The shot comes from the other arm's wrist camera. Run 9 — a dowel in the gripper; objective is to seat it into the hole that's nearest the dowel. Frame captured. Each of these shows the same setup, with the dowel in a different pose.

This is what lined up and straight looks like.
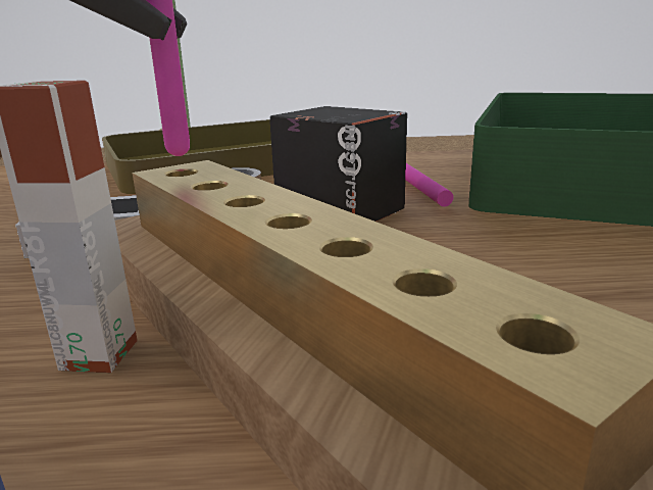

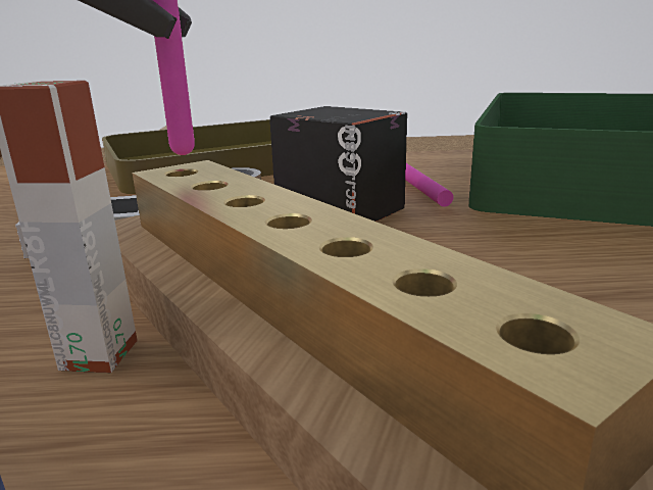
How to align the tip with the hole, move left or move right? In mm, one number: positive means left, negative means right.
1.7
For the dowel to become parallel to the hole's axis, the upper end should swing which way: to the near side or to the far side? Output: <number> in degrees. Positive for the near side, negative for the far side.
0
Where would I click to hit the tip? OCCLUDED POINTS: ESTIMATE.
x=183, y=154
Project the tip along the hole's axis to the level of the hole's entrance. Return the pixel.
x=185, y=172
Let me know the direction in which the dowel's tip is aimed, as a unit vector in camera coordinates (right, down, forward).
[0.03, 0.93, 0.37]
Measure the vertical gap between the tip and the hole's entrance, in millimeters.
7.0

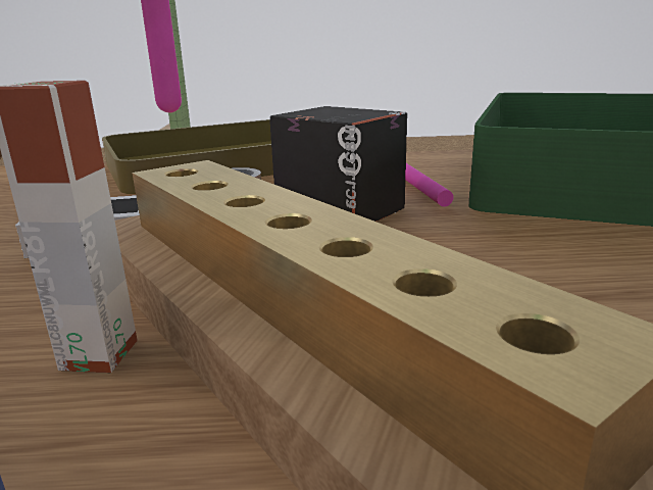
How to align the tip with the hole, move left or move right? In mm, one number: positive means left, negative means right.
-1.1
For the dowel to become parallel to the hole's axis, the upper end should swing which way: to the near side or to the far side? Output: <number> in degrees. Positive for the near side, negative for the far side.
0
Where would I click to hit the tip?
x=170, y=112
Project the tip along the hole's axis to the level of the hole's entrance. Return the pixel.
x=178, y=172
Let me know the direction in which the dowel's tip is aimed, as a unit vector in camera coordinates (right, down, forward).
[0.03, 0.93, 0.37]
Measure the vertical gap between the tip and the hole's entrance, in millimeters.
22.9

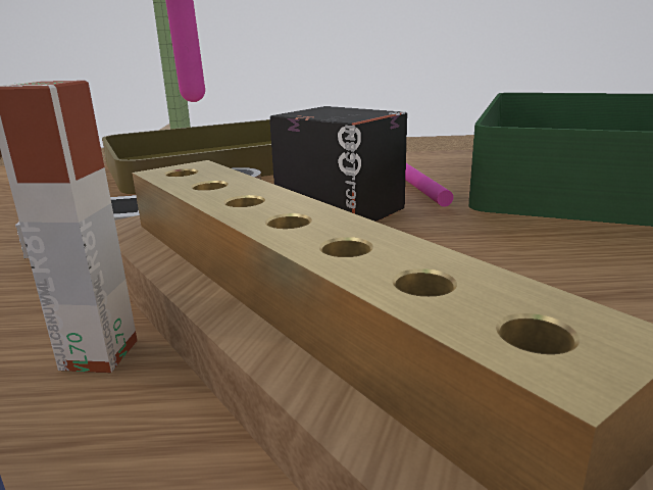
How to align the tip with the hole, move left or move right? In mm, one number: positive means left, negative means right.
8.1
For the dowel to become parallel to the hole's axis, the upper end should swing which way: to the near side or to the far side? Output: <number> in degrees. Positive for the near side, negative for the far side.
0
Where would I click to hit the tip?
x=194, y=101
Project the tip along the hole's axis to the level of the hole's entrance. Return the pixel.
x=202, y=171
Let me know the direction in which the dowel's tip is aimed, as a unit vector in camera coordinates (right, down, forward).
[0.05, 0.92, 0.38]
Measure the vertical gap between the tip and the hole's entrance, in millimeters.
26.3

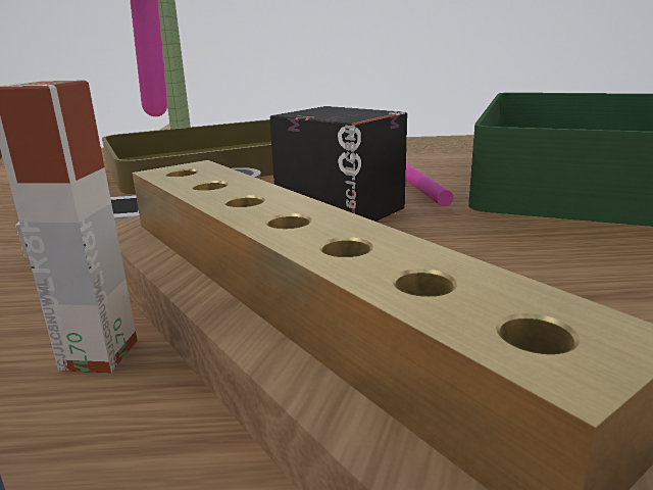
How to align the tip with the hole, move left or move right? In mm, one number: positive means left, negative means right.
-6.4
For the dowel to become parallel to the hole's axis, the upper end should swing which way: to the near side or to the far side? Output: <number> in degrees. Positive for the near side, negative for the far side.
-2
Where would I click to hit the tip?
x=155, y=116
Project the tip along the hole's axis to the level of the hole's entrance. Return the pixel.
x=164, y=171
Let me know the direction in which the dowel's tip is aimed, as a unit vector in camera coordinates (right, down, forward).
[-0.02, 0.92, 0.38]
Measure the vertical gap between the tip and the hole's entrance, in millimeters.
21.3

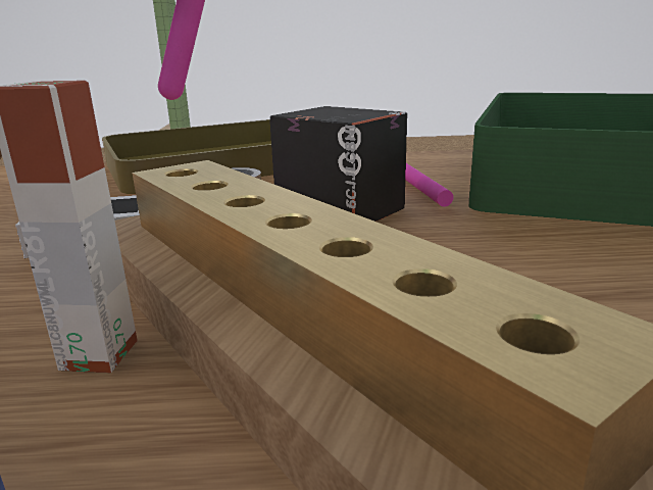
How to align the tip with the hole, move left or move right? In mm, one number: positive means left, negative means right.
-1.2
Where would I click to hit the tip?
x=168, y=99
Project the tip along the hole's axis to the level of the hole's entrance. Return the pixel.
x=177, y=170
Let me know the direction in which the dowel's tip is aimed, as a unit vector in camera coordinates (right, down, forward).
[-0.31, 0.91, 0.27]
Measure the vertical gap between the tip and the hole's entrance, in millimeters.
27.3

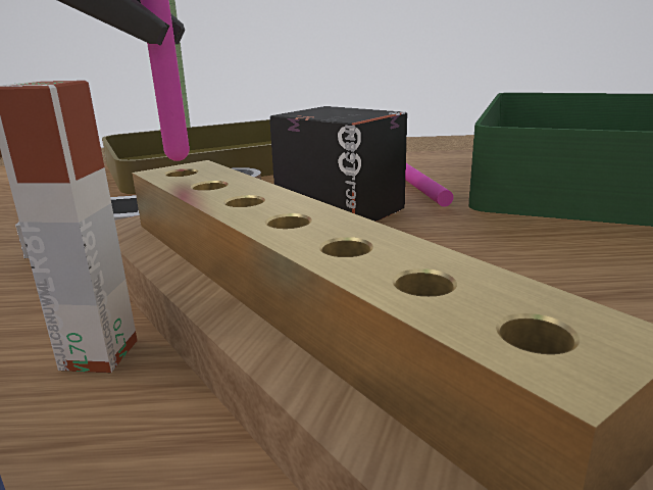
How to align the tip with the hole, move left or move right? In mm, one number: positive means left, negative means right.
-0.5
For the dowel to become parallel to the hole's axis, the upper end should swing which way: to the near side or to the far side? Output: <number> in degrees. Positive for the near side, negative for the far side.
-1
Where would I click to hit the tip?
x=178, y=160
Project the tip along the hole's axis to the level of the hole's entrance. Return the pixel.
x=179, y=172
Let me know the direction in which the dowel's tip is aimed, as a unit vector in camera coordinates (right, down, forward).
[0.03, 0.92, 0.39]
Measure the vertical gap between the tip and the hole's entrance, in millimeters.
4.8

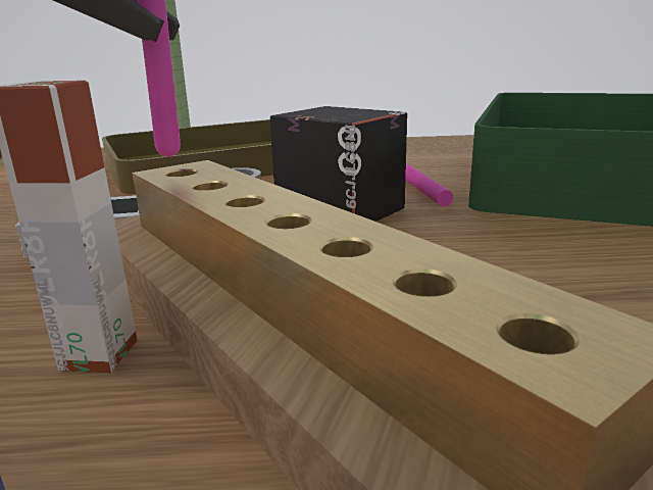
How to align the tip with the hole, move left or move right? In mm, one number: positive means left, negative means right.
-3.7
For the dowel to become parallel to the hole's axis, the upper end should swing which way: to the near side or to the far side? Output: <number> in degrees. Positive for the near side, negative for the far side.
-1
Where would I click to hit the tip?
x=169, y=156
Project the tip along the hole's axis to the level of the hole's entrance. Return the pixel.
x=171, y=172
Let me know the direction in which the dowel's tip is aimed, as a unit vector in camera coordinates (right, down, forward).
[0.00, 0.92, 0.39]
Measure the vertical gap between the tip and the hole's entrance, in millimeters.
6.4
